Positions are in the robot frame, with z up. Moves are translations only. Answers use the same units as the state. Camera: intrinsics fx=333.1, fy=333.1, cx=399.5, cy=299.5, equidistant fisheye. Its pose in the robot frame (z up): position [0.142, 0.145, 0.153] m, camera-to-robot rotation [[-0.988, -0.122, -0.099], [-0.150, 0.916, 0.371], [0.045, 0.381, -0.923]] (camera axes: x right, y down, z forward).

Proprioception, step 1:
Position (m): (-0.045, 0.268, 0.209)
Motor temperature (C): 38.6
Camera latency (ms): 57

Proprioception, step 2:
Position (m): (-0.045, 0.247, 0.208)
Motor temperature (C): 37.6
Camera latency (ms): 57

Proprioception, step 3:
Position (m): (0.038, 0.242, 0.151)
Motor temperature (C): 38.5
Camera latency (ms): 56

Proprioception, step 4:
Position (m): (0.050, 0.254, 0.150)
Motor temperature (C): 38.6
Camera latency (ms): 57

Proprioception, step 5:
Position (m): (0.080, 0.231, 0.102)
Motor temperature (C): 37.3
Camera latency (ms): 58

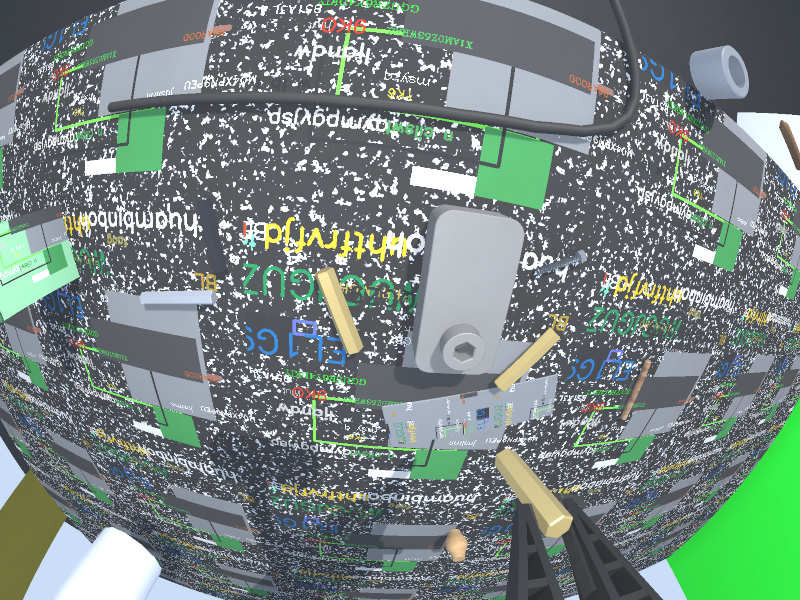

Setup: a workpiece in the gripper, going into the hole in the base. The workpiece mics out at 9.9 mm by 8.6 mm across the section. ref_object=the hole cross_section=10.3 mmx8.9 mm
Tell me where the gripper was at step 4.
(0.050, 0.254, 0.150)
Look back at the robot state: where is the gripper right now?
(0.080, 0.231, 0.102)
